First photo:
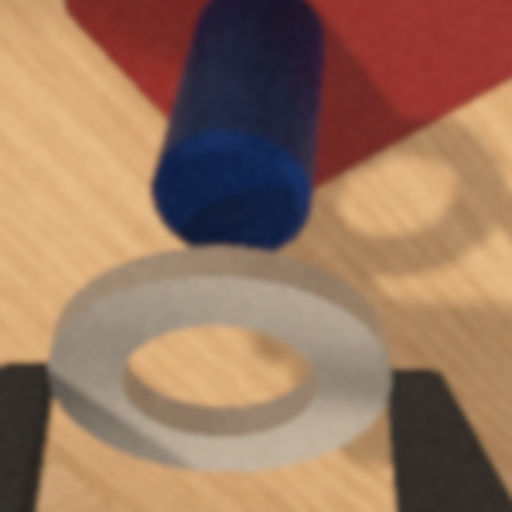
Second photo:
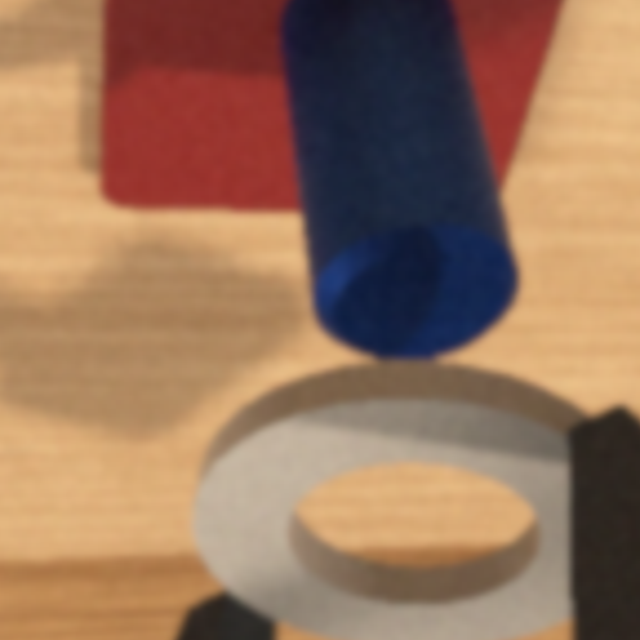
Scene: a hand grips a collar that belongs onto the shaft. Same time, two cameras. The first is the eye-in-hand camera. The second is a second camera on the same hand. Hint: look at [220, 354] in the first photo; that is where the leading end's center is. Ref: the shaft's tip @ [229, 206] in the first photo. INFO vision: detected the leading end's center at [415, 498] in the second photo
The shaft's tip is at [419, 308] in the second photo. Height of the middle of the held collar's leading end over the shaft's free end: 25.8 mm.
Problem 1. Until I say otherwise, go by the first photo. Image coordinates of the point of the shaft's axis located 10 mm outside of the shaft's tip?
[221, 249]

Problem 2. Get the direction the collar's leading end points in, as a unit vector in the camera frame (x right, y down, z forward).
[0.02, -0.71, 0.70]

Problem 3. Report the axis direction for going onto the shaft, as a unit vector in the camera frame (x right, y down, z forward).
[0.10, -0.58, 0.80]

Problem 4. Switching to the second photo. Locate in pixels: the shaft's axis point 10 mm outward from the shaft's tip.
[432, 379]

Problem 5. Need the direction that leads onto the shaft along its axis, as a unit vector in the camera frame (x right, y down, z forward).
[-0.15, -0.75, 0.65]

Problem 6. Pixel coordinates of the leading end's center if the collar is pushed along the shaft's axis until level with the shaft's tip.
[383, 300]

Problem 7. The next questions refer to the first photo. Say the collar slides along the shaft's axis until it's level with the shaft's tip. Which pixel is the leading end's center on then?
[240, 229]

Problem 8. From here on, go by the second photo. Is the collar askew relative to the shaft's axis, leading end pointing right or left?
Right

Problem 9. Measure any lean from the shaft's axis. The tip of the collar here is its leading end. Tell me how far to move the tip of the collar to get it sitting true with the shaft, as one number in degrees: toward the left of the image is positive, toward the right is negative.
9°

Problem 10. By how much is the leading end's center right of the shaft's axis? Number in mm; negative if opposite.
-3.9

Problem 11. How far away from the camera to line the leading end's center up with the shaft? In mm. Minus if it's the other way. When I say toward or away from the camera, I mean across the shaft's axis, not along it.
+2.6

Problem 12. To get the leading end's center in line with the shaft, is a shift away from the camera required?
Yes

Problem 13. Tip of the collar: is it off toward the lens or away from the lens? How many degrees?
Away from the lens, 5°

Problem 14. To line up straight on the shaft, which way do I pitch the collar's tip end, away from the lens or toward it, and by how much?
Toward the lens, 5°

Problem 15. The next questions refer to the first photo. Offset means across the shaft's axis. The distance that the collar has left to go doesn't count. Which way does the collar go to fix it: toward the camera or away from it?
Toward the camera, 4.0 mm.

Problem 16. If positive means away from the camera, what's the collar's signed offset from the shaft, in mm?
+4.0 mm
